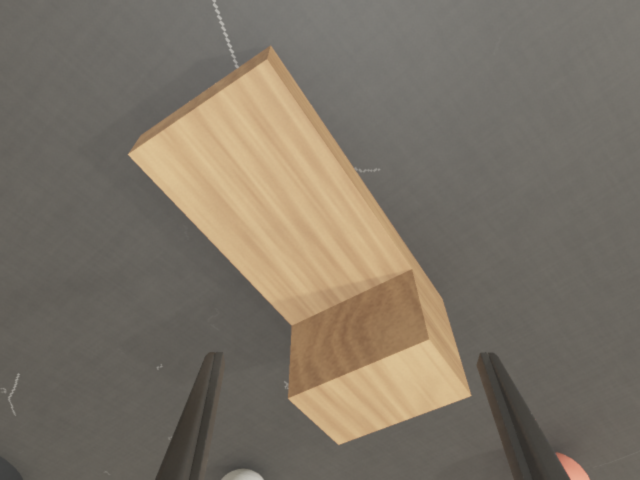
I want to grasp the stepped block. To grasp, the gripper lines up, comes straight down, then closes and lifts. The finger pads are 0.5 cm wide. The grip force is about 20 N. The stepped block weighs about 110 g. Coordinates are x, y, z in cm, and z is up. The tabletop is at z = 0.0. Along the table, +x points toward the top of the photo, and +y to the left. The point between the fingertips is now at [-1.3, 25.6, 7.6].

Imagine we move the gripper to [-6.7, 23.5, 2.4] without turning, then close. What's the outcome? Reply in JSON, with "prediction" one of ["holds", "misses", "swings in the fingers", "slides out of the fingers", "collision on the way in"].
{"prediction": "collision on the way in"}
